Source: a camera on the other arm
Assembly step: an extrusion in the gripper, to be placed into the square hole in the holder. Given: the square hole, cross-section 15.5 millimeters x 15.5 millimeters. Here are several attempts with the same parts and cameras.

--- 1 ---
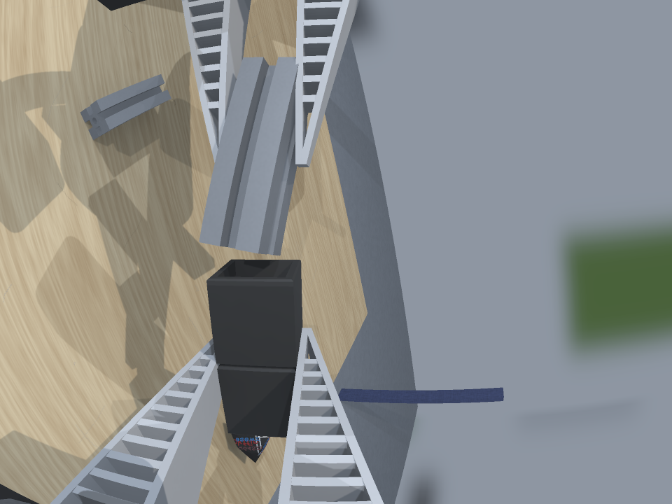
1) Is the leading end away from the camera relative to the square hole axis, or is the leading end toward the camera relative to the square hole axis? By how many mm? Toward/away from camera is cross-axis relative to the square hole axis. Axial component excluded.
away, 1 mm
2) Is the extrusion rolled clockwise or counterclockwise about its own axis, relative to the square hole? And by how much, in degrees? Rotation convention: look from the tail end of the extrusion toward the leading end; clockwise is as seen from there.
clockwise, 11°
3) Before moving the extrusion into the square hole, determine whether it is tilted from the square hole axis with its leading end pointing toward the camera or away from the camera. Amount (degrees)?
toward, 10°
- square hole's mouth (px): (257, 268)
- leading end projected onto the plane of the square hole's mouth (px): (242, 268)
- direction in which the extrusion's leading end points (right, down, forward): [-0.18, 0.98, -0.01]
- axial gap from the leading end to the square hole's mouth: 5 mm

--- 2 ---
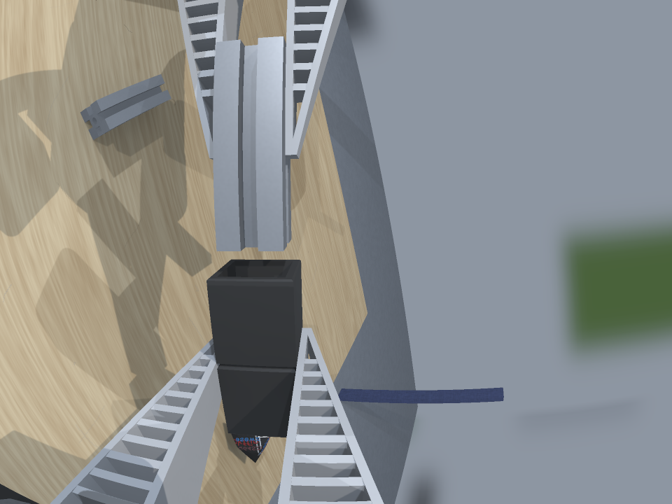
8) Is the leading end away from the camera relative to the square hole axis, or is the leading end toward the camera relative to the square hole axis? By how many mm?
0 mm
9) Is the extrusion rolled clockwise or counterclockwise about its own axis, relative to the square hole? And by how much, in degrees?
0°
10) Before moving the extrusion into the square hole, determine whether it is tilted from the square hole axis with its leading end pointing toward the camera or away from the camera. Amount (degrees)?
0°
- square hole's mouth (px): (257, 268)
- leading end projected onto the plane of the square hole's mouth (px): (257, 268)
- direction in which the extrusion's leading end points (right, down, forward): [0.00, 0.98, 0.21]
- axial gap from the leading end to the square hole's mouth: 6 mm

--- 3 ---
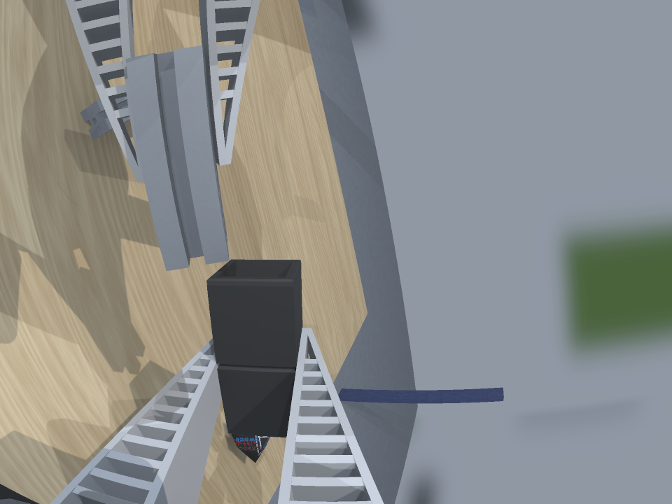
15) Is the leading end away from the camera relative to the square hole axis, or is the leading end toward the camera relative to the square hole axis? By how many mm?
away, 5 mm
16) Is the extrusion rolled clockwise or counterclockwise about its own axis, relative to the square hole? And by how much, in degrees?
counterclockwise, 17°
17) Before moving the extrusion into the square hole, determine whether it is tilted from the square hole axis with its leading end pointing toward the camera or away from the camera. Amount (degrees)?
away, 17°
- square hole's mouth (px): (257, 268)
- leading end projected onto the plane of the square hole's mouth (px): (199, 267)
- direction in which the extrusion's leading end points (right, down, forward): [0.02, 0.87, 0.50]
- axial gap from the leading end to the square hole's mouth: 4 mm

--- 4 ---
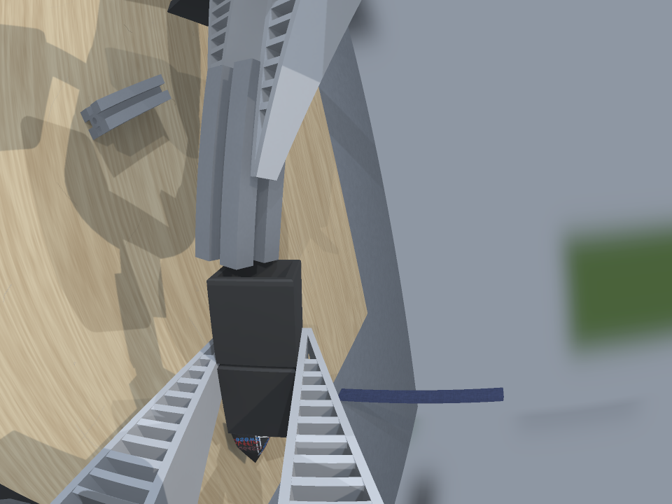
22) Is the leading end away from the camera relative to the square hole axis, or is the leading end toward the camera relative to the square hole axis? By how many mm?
away, 5 mm
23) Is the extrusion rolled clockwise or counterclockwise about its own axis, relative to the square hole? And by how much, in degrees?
clockwise, 31°
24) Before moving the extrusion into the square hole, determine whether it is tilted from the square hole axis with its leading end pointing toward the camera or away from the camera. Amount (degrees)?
away, 1°
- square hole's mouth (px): (257, 268)
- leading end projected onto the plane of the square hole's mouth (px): (237, 264)
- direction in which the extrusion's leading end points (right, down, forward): [-0.09, 0.97, 0.21]
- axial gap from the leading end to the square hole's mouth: 2 mm

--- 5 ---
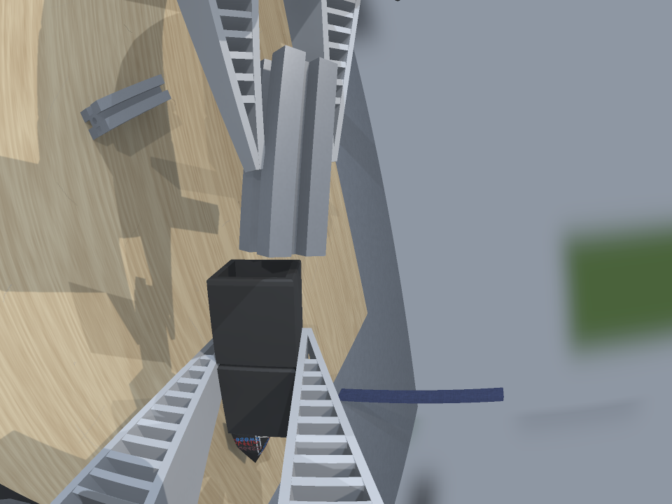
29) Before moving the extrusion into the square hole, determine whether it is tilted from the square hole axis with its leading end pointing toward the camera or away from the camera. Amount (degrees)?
toward, 5°
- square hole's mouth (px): (257, 268)
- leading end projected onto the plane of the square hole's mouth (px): (281, 267)
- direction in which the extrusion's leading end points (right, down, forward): [-0.06, 0.99, 0.10]
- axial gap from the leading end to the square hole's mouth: 4 mm

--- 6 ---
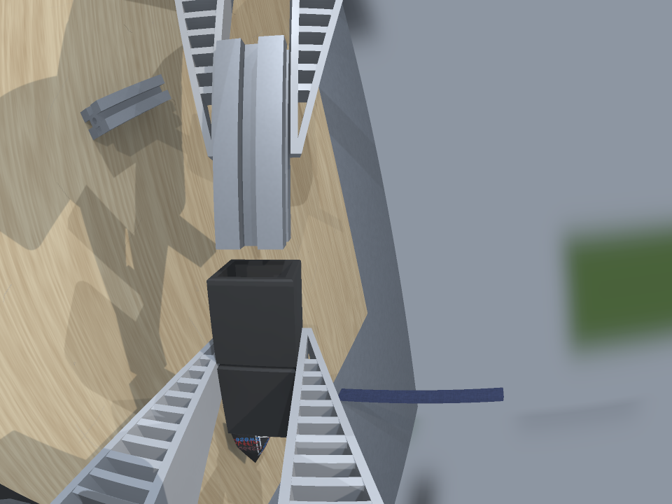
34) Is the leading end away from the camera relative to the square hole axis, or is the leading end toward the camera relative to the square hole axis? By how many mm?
0 mm
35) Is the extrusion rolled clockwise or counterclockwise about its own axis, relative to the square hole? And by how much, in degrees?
0°
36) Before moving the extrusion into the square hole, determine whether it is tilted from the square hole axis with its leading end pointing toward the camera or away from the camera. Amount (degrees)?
0°
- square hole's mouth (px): (257, 268)
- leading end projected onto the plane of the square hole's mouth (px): (257, 268)
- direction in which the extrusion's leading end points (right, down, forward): [0.00, 0.98, 0.20]
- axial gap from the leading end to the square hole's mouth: 6 mm

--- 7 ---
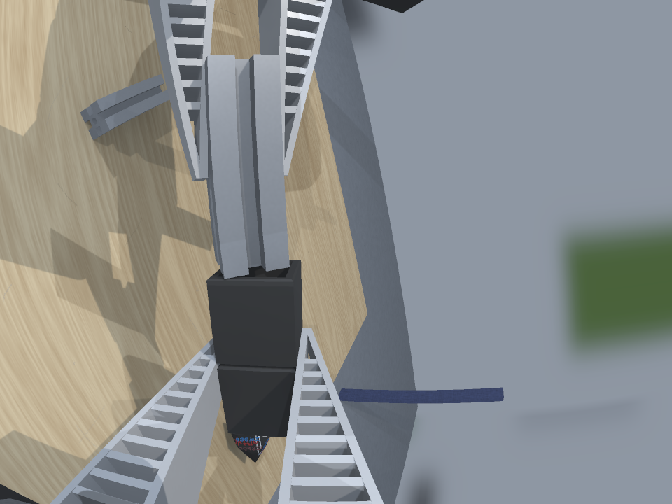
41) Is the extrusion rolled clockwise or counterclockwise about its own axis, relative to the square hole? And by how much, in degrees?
counterclockwise, 25°
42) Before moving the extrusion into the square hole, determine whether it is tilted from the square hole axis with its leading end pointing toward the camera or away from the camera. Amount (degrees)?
away, 6°
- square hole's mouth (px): (257, 268)
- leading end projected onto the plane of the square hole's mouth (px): (250, 268)
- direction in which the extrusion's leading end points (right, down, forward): [0.03, 0.95, 0.31]
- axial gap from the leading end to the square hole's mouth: 1 mm

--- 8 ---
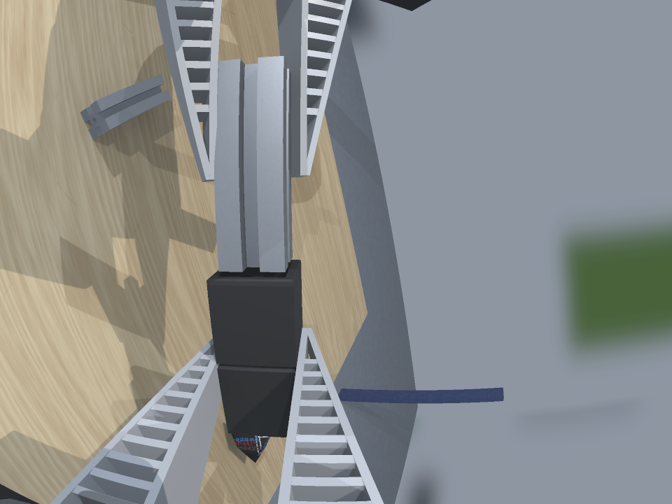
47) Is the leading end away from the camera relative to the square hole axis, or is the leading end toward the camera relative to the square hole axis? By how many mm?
0 mm
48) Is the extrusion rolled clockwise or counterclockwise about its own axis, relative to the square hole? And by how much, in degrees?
0°
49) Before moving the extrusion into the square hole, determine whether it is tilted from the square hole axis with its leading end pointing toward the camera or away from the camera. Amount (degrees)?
0°
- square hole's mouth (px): (257, 268)
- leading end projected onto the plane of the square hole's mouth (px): (258, 268)
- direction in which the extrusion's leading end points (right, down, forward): [0.00, 0.98, 0.21]
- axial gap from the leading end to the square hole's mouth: 1 mm
